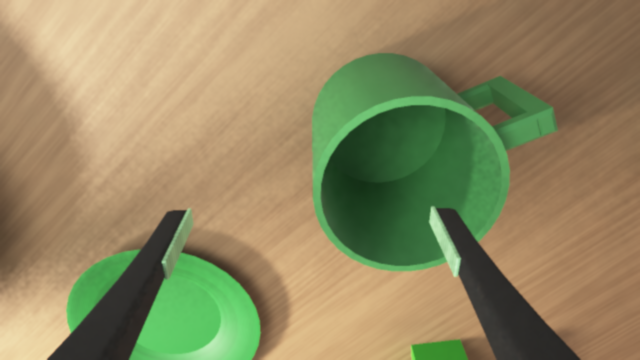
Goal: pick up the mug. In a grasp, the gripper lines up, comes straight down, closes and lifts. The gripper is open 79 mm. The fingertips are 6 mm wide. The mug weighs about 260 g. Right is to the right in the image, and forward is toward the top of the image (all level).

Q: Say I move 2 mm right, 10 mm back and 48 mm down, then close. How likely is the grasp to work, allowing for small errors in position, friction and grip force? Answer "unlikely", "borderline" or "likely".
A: borderline

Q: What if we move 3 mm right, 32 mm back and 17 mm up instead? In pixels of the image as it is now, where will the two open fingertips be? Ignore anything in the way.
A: (201, 328) and (441, 325)

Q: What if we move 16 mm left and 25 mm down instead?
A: (166, 182) and (372, 181)
